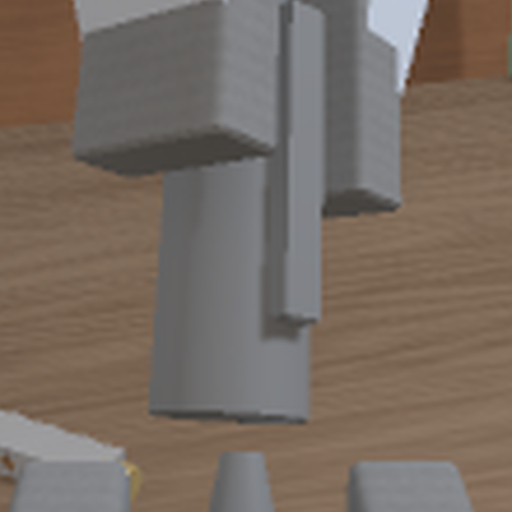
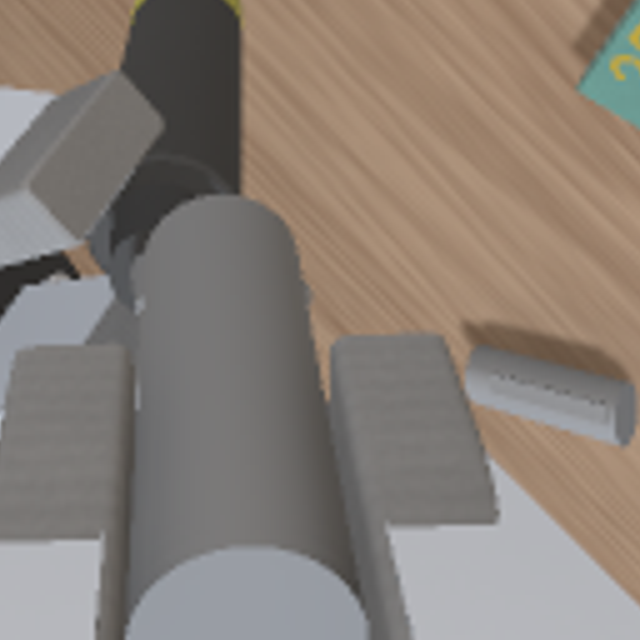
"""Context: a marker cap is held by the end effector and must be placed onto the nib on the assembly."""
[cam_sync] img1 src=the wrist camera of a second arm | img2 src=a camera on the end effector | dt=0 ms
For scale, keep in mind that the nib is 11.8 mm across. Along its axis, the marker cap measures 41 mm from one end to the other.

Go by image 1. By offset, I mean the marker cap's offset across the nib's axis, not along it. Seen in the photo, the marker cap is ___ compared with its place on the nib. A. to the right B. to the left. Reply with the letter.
B
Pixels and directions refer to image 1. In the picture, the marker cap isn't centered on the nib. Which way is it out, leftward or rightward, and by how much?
Leftward, 1.3 mm
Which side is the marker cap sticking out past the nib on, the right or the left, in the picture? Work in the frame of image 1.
left
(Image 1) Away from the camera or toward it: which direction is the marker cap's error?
Away from the camera.
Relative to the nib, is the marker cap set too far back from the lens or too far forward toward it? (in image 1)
Too far back from the lens, 9.6 mm.
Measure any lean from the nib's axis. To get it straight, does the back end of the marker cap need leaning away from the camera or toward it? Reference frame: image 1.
Toward the camera
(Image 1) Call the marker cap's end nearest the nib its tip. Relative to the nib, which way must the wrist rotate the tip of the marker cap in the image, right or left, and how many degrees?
Right, 2 degrees
